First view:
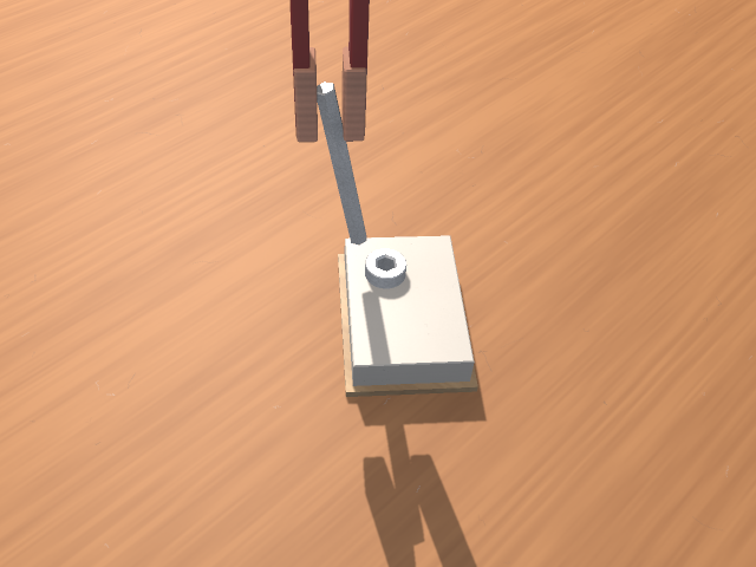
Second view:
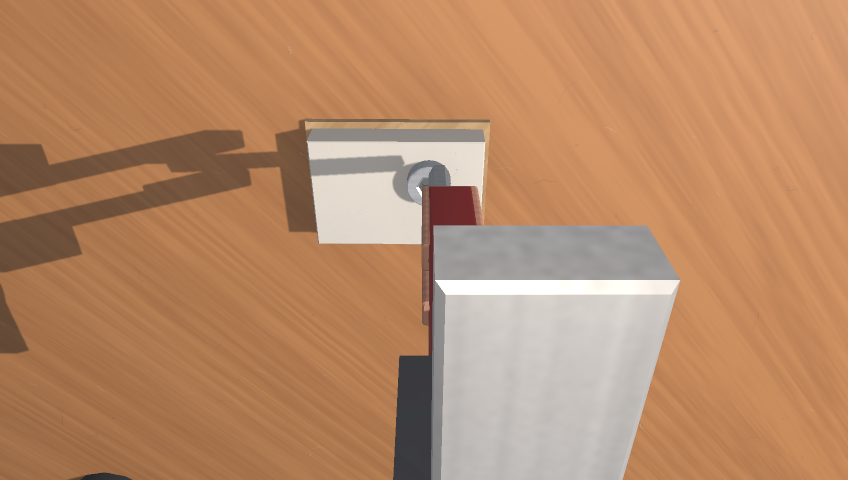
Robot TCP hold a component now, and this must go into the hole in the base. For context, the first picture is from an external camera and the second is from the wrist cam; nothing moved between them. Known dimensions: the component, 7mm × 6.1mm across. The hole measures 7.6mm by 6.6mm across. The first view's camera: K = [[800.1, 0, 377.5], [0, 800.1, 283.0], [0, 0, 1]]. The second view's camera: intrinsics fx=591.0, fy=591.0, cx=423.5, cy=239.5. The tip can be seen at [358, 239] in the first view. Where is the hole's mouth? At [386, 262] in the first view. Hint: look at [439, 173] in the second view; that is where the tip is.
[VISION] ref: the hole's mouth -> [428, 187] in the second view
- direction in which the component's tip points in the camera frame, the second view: [0.01, -0.38, 0.93]
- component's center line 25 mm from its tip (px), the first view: [348, 191]
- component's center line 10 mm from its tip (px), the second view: [439, 182]
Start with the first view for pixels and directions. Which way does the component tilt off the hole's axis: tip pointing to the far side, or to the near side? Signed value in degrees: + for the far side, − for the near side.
+1.0
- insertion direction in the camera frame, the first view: [-0.04, 0.66, 0.75]
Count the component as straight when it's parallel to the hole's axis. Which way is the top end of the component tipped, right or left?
It's tipped left.
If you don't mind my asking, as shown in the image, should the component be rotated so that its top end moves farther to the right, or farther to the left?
Its top end should move 10.2° farther to the right.
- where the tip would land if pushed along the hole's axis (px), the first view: [358, 256]
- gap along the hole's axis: 0.98 cm
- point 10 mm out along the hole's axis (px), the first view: [387, 244]
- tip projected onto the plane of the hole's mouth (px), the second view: [438, 161]
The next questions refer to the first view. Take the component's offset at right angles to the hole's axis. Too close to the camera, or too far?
Too far.
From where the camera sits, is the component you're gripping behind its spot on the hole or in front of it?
Behind
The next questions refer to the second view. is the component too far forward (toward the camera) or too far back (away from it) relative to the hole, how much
too far forward, 10.5 mm
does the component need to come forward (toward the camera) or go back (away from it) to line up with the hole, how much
back, 10.5 mm
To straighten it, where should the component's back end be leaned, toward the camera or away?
It should be leaned away from the camera.
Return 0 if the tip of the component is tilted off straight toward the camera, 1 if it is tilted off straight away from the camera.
1
